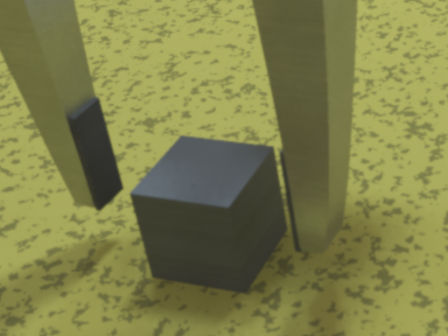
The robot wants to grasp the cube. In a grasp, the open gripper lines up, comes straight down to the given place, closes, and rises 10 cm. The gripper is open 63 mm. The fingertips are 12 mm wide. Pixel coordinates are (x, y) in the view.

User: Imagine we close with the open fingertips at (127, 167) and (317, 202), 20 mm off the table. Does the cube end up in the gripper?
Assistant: Yes
